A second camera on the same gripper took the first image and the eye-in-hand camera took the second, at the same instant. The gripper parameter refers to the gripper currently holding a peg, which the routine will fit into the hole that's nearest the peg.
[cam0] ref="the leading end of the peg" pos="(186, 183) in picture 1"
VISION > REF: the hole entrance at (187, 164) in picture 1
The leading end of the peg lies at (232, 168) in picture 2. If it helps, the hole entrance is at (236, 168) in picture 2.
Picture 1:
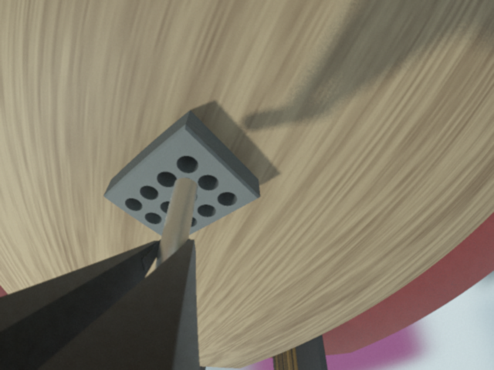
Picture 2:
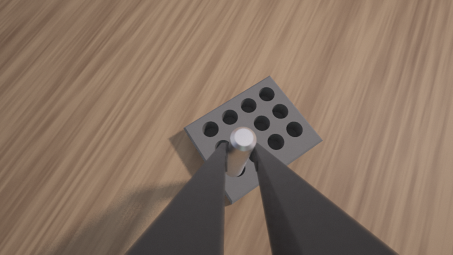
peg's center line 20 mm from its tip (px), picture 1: (179, 217)
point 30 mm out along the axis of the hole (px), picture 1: (179, 204)
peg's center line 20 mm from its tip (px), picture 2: (236, 158)
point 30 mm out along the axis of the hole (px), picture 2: (238, 160)
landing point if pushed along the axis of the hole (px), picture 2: (232, 172)
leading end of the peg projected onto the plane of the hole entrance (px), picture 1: (191, 159)
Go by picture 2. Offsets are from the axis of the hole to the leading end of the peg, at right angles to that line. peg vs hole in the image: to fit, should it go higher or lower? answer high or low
high
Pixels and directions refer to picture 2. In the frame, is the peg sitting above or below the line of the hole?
Below
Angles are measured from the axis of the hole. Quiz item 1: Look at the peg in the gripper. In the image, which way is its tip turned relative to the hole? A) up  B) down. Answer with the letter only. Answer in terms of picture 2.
B
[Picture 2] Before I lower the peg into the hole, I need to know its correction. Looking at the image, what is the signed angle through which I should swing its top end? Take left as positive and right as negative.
5°
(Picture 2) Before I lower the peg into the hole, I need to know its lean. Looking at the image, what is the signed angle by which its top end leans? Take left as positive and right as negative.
-5°
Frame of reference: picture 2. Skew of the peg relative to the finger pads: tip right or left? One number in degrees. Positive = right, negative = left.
-5
